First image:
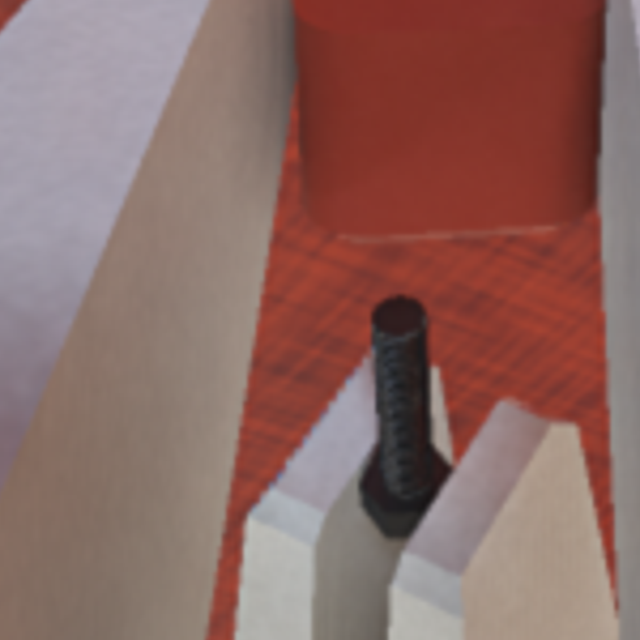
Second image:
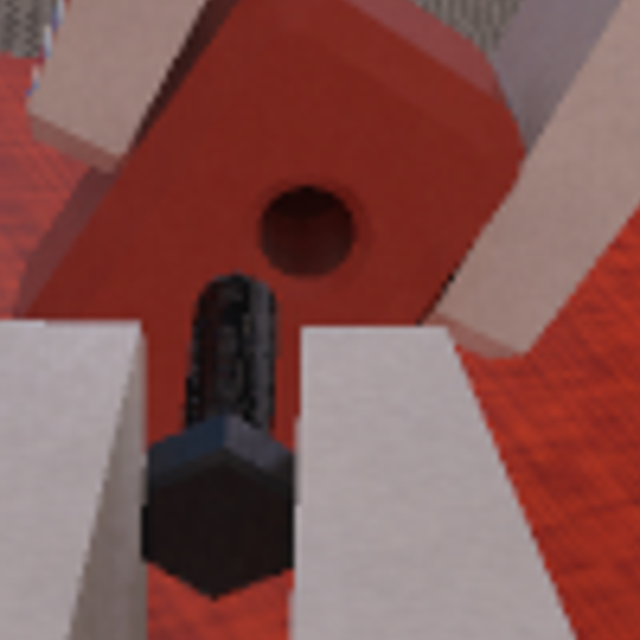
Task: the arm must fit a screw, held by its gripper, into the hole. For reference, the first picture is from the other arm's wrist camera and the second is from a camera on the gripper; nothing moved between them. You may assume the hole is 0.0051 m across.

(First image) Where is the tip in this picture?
[399, 315]

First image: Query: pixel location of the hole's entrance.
[455, 146]

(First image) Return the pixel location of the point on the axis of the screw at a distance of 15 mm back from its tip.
[406, 456]

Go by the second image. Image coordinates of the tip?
[237, 309]

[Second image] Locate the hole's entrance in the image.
[307, 237]

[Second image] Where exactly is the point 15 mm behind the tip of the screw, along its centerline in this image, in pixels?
[224, 463]

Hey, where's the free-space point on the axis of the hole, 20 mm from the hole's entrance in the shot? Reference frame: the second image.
[322, 366]

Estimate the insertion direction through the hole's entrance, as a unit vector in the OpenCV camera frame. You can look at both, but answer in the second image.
[-0.04, -0.32, 0.95]

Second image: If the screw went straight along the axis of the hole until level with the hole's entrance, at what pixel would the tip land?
[234, 219]

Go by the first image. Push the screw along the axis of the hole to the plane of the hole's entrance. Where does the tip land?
[396, 137]

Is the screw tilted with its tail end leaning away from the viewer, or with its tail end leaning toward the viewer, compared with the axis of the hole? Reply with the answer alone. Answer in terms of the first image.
Away

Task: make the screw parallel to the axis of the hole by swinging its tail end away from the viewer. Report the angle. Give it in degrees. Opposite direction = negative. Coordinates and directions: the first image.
-7

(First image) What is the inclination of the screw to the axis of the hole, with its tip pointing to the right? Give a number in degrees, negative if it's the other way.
-1

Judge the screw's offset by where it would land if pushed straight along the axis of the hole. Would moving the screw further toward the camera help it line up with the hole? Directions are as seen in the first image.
Yes

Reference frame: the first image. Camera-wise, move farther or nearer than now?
Nearer

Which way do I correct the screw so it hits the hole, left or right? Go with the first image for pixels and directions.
right

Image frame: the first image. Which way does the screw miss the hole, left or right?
left

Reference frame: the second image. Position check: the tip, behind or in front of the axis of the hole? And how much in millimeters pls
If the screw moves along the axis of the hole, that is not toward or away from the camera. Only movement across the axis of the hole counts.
1 mm in front

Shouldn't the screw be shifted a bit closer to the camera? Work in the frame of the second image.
No
